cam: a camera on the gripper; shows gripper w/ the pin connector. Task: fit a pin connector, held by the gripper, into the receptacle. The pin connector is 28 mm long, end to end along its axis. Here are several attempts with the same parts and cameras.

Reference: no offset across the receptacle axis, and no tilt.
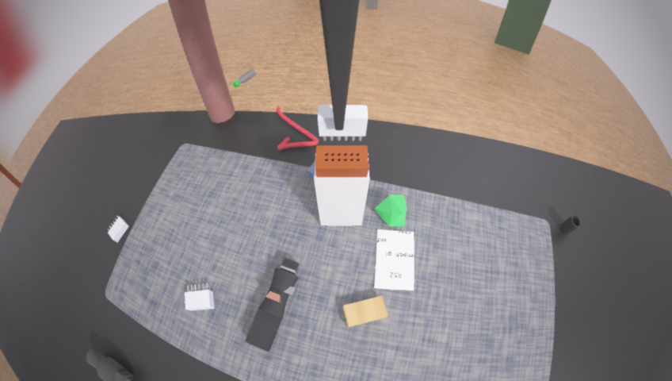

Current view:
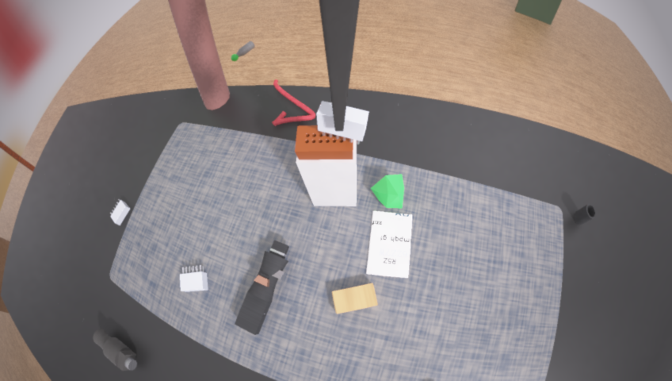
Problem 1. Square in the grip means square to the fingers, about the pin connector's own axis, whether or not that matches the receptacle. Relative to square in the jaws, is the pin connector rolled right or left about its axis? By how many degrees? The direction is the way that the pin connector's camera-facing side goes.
left, 16°
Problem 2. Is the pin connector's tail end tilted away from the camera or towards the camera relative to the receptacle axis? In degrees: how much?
away, 3°
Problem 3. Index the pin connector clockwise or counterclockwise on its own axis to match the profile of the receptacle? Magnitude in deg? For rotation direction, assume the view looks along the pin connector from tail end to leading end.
counterclockwise, 14°
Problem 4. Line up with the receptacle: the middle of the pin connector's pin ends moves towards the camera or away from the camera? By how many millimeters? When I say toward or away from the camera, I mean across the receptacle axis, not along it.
away, 3 mm
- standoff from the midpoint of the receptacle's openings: 3 mm

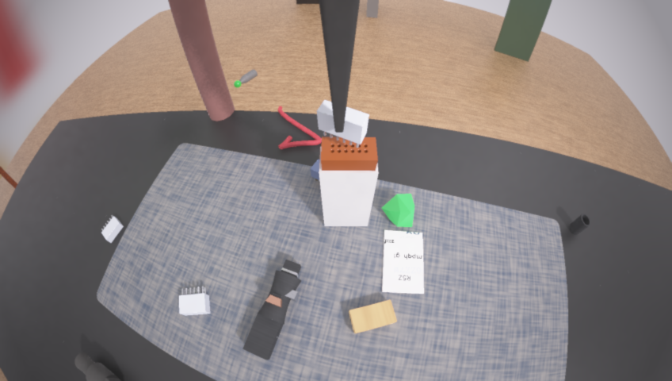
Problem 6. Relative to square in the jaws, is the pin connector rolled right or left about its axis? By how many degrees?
left, 25°
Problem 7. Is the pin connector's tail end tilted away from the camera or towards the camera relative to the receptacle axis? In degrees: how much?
towards, 2°
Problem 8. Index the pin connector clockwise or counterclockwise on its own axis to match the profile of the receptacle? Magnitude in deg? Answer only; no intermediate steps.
counterclockwise, 25°
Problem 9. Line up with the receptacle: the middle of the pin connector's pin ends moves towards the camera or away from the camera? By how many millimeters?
0 mm
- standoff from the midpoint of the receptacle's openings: 13 mm

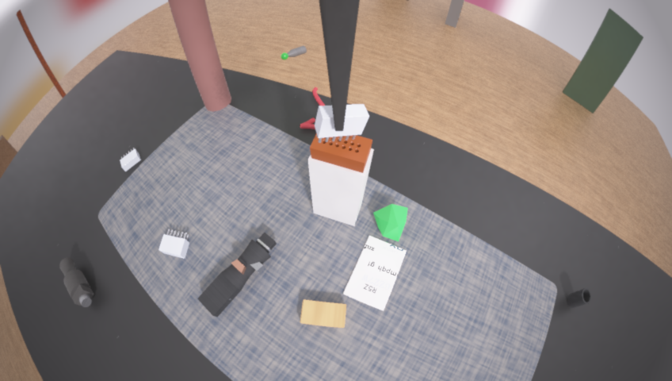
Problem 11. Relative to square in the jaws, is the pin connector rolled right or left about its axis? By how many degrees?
right, 16°
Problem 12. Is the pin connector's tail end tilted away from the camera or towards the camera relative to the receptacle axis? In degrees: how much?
away, 3°
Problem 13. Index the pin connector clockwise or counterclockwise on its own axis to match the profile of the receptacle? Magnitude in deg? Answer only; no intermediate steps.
clockwise, 34°
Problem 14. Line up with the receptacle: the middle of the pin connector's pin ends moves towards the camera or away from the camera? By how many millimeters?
0 mm
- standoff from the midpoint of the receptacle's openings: 8 mm

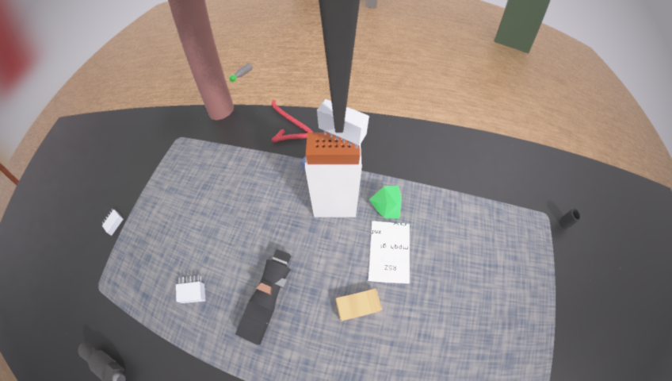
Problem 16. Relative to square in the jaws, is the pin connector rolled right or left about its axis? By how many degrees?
left, 28°
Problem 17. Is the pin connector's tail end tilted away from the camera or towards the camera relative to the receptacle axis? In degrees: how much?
towards, 1°
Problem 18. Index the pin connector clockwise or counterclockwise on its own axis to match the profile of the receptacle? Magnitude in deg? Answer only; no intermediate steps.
counterclockwise, 28°
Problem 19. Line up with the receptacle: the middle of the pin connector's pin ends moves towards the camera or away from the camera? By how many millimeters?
away, 8 mm
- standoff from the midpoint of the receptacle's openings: 18 mm

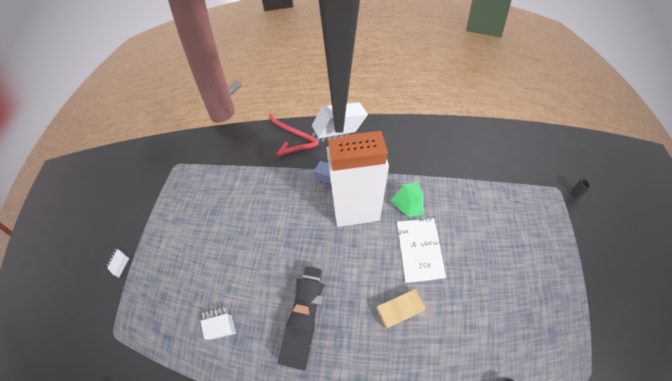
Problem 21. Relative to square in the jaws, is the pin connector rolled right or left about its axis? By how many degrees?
right, 28°
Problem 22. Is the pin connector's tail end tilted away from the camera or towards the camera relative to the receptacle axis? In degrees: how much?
away, 3°
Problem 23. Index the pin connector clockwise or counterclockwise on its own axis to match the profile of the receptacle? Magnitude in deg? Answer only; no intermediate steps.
clockwise, 22°
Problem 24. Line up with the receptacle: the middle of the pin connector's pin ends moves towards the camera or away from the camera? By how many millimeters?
0 mm
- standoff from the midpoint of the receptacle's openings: 12 mm

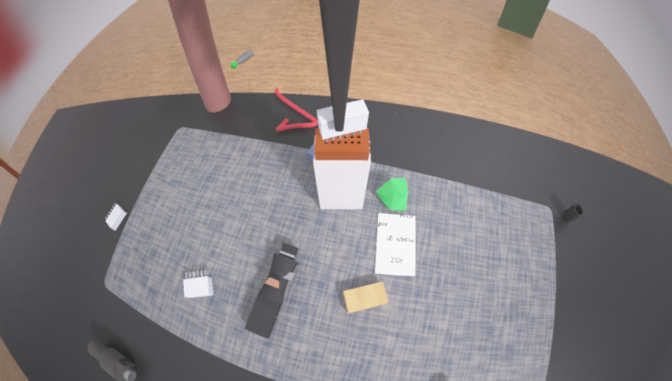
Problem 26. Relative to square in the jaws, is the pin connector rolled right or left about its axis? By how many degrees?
right, 16°
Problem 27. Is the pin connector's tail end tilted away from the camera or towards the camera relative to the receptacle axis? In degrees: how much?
0°
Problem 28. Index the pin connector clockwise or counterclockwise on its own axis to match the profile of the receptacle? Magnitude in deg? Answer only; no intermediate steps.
clockwise, 16°
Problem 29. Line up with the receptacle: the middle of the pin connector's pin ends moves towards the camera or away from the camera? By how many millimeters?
away, 4 mm
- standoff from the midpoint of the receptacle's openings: 13 mm

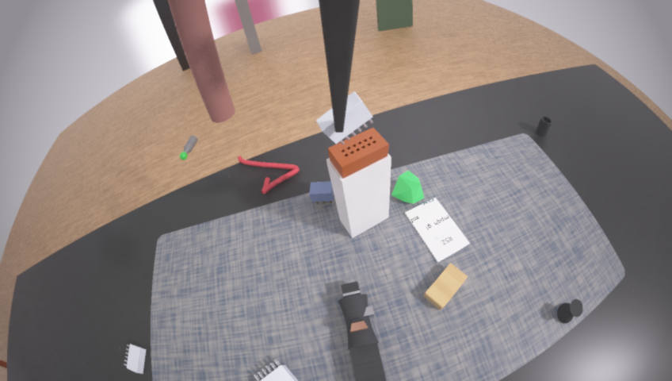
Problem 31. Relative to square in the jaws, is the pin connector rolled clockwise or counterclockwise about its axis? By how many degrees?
counterclockwise, 24°
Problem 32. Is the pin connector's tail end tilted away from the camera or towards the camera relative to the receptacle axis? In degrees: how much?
towards, 15°
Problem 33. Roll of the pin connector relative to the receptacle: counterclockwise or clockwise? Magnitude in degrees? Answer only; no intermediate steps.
clockwise, 6°
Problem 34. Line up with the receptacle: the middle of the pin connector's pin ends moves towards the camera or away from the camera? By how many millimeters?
away, 1 mm
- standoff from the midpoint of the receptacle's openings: 18 mm
